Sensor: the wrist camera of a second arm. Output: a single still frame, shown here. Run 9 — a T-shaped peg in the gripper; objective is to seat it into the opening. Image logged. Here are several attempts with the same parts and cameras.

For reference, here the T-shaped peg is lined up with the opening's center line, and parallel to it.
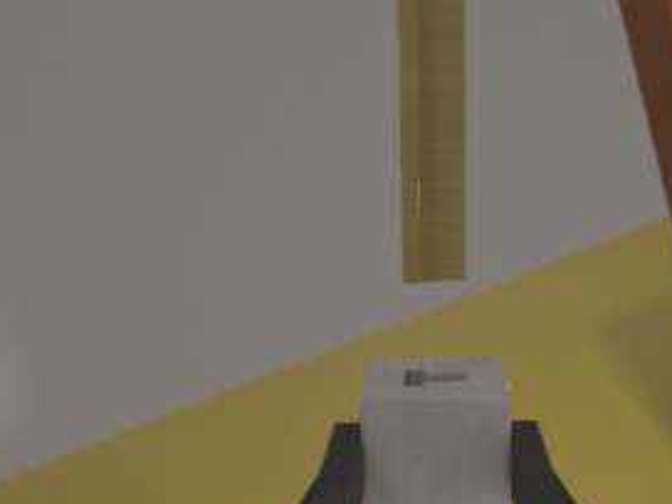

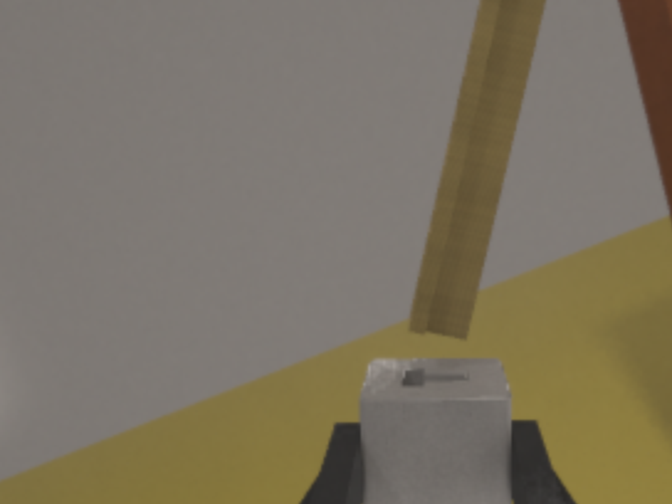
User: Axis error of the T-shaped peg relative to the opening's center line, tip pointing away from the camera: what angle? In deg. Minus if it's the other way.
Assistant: -1.6
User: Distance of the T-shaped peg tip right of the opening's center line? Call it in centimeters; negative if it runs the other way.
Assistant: 0.03
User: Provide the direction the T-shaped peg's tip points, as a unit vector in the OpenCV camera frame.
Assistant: [-0.22, 0.96, 0.15]

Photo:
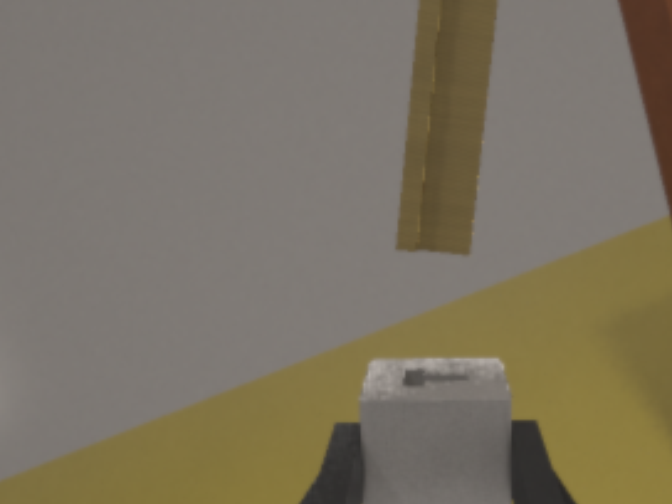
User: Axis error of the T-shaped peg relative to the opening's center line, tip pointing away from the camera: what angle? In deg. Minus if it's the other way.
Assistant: -1.4
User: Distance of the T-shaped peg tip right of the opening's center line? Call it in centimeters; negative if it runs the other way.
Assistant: 0.01
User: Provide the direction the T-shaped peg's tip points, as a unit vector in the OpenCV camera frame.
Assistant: [-0.11, 0.98, 0.16]

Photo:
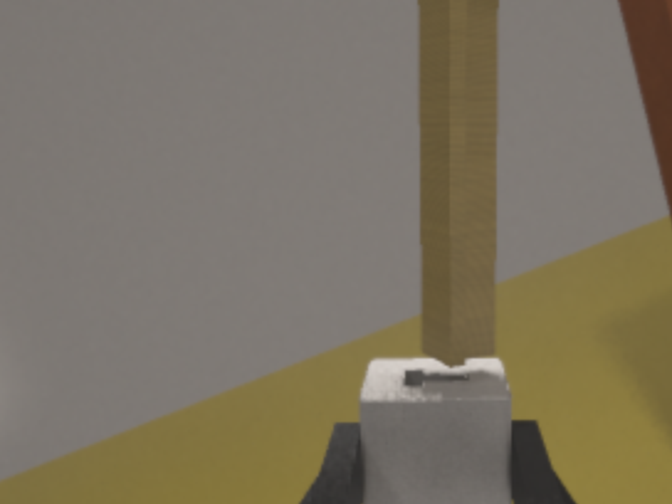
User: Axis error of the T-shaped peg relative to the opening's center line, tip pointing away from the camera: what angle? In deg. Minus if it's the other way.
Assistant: 1.5
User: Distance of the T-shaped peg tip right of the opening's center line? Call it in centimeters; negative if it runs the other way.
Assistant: 0.47
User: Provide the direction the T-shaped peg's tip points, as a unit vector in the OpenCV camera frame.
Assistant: [0.00, 0.98, 0.21]

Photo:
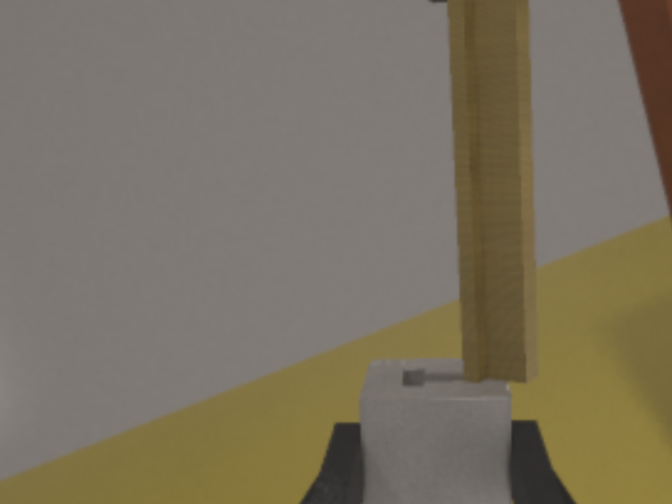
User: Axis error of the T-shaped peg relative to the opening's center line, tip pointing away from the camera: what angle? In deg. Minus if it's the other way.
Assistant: 0.2
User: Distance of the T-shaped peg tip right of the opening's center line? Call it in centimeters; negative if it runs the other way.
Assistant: 1.21
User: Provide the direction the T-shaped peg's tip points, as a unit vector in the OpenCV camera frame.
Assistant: [0.04, 0.98, 0.19]

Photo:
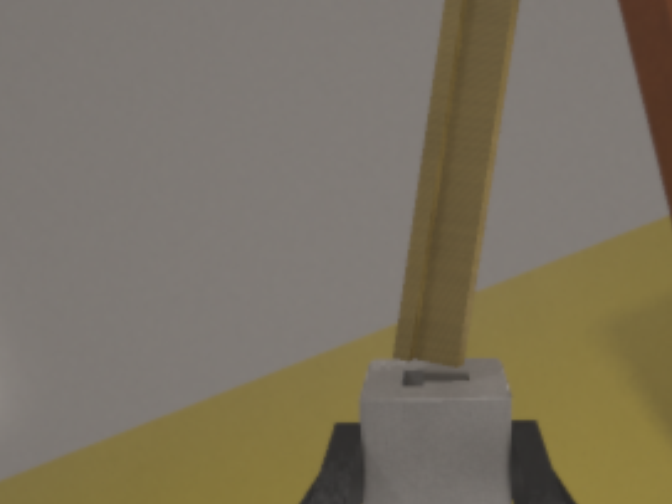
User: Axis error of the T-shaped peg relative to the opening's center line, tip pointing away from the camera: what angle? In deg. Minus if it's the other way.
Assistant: -5.2
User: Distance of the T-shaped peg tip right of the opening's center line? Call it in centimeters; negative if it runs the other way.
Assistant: -0.07
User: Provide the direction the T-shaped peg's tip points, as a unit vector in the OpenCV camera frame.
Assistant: [-0.15, 0.98, 0.09]
